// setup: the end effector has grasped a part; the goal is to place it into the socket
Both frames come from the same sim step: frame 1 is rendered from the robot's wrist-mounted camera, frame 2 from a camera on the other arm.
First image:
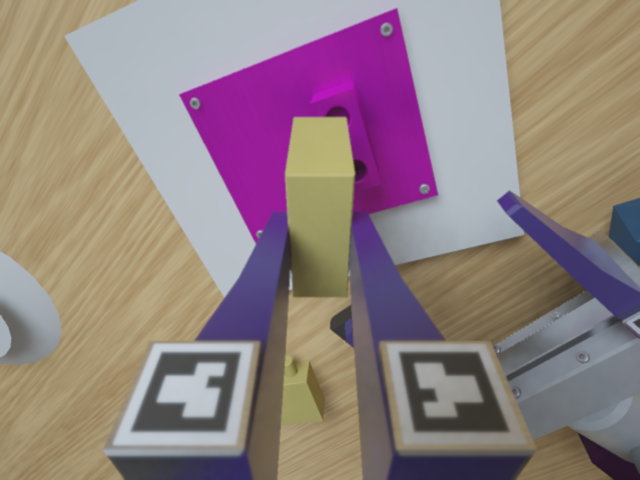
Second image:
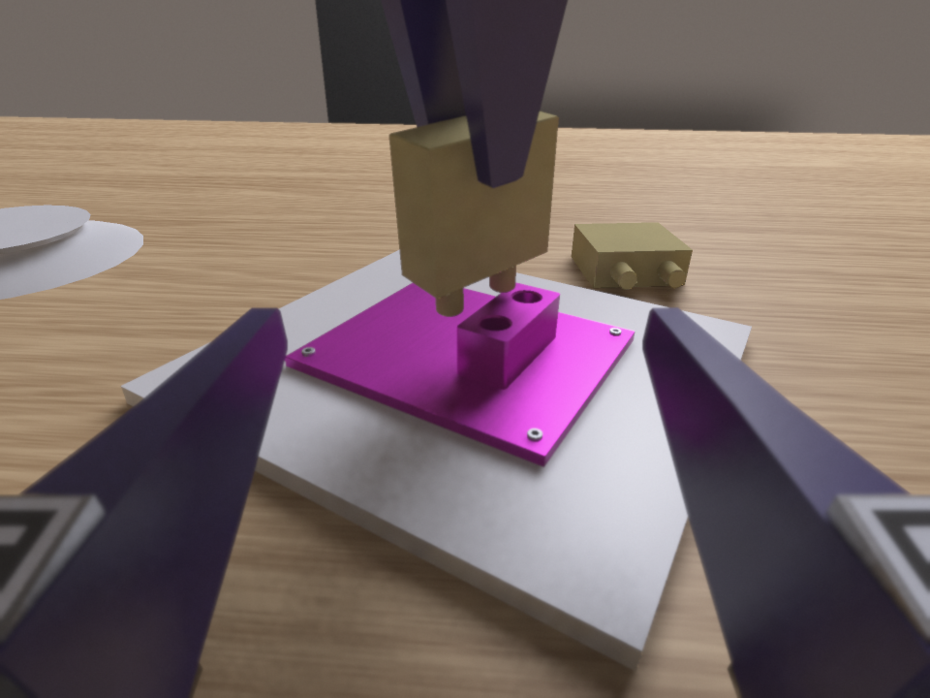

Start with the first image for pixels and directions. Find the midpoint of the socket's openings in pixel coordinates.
(346, 146)

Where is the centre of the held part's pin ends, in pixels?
(320, 161)

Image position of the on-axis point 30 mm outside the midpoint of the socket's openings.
(344, 176)

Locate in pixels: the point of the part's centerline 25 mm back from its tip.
(320, 193)

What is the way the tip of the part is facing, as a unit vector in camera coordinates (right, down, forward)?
[0.00, -0.60, 0.80]

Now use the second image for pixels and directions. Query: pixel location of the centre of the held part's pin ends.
(477, 298)

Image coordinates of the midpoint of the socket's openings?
(511, 309)

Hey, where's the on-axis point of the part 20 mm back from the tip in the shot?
(477, 241)

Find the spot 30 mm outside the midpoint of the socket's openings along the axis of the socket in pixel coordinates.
(516, 215)

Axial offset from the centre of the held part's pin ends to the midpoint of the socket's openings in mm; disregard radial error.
1.6 mm

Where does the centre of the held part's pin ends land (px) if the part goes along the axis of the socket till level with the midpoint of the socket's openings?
(476, 302)

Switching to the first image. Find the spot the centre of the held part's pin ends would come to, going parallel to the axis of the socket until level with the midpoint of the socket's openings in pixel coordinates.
(320, 159)

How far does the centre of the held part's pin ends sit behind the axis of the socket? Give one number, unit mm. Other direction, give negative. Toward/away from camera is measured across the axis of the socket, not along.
6.8

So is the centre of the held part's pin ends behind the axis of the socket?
Yes

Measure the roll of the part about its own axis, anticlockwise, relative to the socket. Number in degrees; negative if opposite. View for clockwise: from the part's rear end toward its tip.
-20

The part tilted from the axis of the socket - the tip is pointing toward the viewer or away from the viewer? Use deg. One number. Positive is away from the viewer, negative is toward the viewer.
-5

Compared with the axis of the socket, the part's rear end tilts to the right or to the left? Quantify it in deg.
5 degrees right

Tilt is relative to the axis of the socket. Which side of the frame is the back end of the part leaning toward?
Right

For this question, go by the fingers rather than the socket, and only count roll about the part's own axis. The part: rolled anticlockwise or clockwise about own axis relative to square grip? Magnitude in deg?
0 degrees
